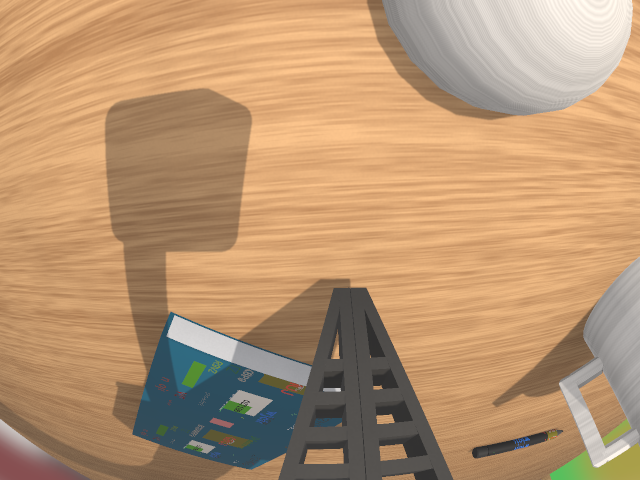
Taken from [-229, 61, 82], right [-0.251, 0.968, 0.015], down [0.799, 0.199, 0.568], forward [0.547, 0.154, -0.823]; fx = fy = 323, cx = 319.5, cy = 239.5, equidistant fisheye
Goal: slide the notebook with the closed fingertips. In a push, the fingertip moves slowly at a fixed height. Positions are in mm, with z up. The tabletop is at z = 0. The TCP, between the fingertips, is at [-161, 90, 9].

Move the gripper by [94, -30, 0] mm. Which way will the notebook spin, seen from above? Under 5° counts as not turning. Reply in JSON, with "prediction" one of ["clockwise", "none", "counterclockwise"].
{"prediction": "none"}

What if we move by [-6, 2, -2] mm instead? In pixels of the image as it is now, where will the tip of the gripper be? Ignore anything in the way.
[359, 281]

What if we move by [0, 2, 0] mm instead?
[355, 299]
